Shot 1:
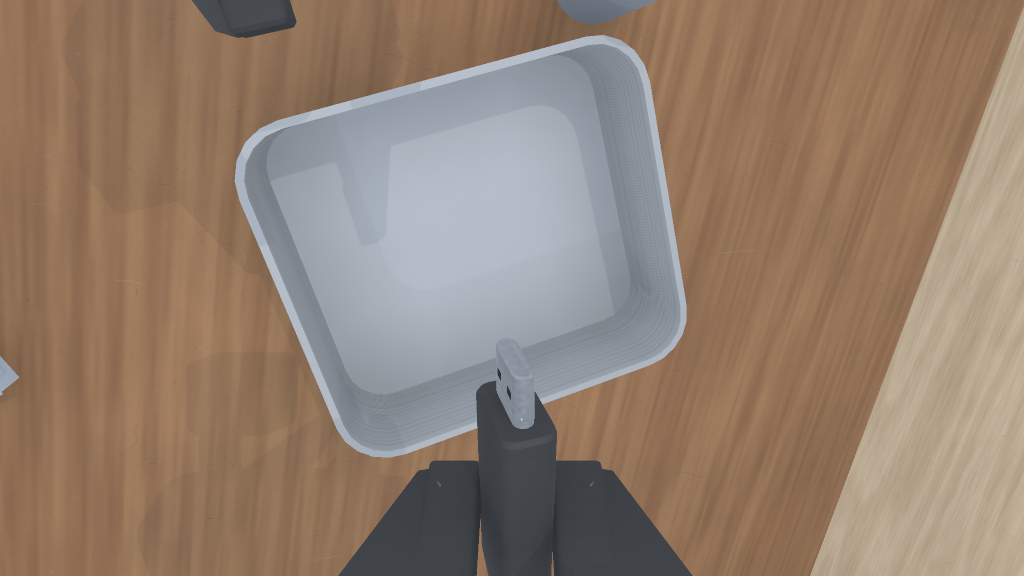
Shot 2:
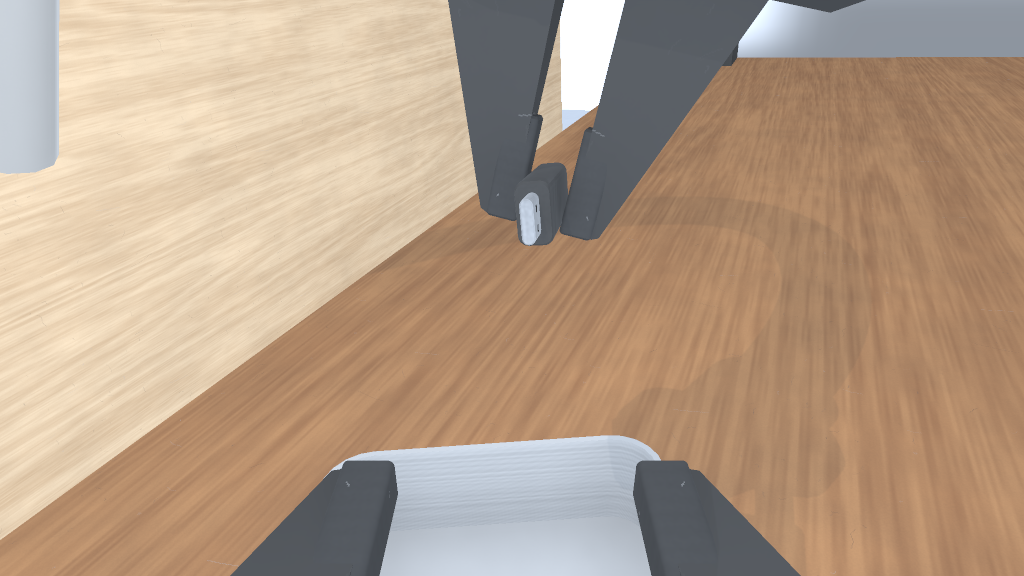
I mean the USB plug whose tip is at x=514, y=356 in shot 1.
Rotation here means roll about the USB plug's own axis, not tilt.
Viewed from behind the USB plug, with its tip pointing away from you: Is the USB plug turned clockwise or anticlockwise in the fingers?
clockwise
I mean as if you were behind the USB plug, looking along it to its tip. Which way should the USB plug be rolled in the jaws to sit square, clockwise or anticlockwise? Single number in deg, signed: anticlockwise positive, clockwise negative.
17.8
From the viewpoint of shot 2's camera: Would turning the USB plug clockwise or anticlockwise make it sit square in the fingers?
clockwise
